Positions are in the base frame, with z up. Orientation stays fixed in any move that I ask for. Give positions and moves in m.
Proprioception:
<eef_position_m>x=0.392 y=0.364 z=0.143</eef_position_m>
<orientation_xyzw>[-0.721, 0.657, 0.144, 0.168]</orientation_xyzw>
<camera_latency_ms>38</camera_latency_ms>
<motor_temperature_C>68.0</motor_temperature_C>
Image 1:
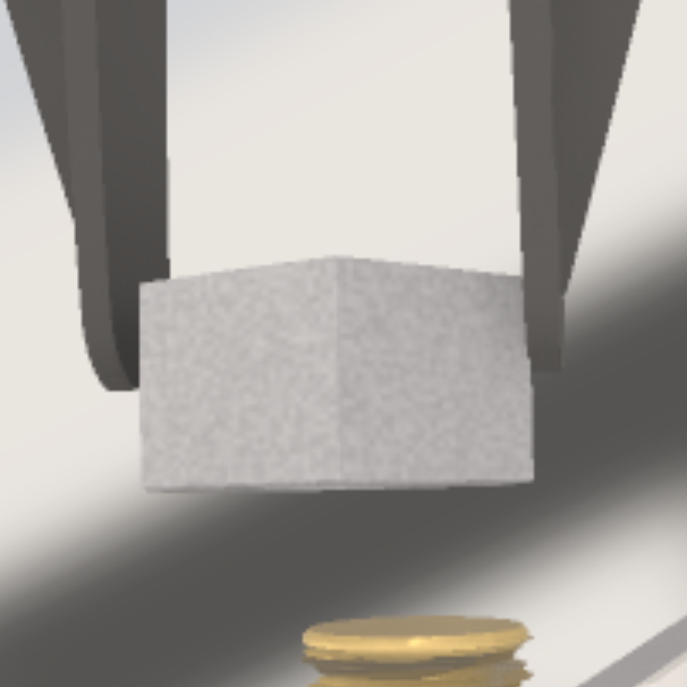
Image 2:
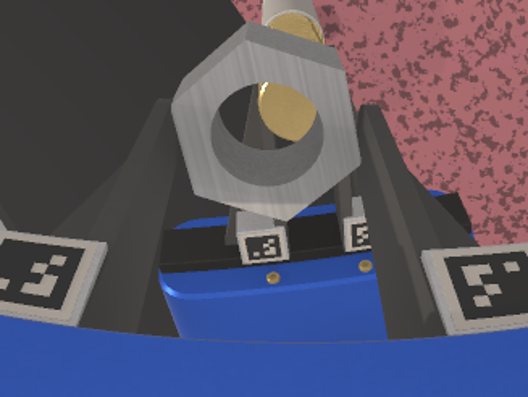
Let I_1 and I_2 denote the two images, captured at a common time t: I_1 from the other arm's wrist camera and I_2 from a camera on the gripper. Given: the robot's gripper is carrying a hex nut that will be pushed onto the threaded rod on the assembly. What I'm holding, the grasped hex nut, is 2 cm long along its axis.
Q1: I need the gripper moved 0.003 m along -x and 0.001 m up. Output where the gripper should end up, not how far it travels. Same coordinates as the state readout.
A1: x=0.389 y=0.364 z=0.144
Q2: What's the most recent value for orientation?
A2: [-0.721, 0.657, 0.144, 0.168]
